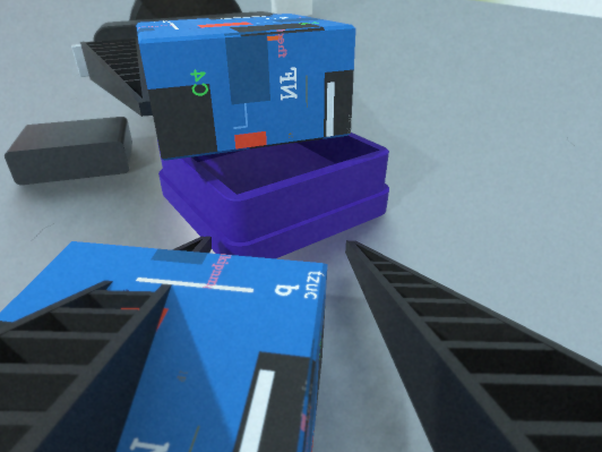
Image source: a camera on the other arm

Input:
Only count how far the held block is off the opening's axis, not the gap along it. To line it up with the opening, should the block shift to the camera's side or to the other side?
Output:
the other side

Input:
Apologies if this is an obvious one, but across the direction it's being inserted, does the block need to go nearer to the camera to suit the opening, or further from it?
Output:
further

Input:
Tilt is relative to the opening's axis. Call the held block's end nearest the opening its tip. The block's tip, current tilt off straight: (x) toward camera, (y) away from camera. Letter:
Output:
x

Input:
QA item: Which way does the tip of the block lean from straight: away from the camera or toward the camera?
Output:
The tip leans 3° toward the camera.

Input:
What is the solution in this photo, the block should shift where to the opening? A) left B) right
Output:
B
